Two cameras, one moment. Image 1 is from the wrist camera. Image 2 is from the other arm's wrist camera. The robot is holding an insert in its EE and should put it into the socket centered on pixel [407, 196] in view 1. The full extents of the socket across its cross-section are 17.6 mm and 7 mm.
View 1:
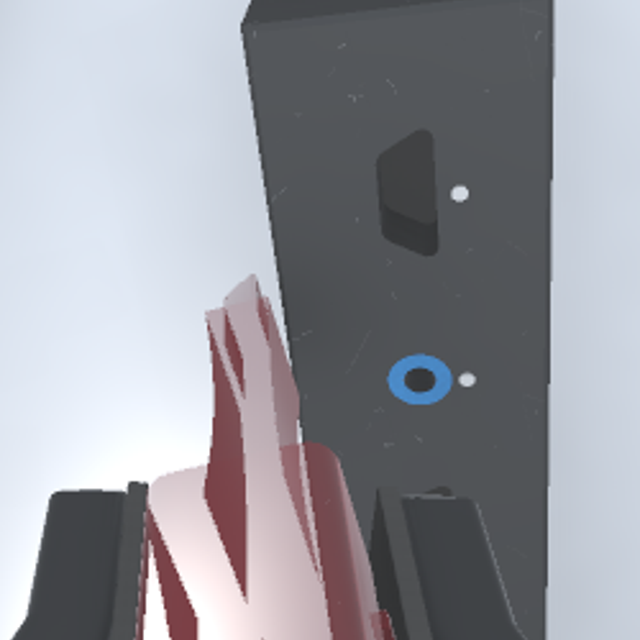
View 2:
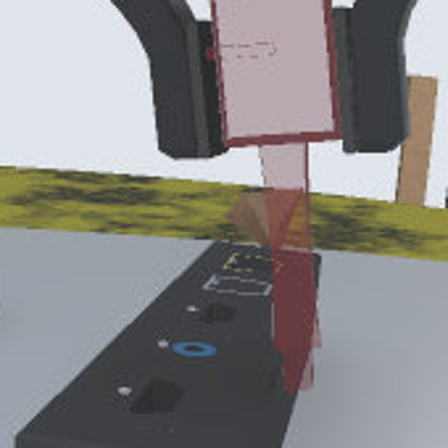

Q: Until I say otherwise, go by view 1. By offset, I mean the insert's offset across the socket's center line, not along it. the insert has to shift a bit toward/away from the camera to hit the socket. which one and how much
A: toward, 21.4 mm

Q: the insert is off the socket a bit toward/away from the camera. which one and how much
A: away, 21.4 mm

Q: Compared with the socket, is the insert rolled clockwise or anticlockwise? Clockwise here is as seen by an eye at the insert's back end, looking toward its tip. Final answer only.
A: Anticlockwise

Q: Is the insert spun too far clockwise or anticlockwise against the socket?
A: anticlockwise

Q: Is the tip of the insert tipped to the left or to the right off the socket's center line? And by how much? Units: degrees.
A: Left, 8.8 deg

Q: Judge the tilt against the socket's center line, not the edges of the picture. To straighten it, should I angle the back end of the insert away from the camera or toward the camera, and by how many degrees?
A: Away from the camera, 3.4 degrees

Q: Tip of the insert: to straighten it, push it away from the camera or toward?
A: Toward
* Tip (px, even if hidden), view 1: (251, 320)
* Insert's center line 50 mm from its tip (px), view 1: (267, 587)
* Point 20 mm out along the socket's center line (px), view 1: (405, 280)
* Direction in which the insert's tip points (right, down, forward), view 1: [0.03, -0.53, 0.85]
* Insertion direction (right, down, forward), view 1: [0.18, -0.56, 0.81]
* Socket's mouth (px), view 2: (160, 397)
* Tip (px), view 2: (298, 380)
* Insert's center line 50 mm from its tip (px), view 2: (279, 104)
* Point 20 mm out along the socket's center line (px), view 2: (167, 282)
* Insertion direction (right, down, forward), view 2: [-0.06, 0.93, 0.36]
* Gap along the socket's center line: 0.5 mm
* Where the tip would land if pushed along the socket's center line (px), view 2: (298, 383)
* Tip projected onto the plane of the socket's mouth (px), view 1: (251, 318)
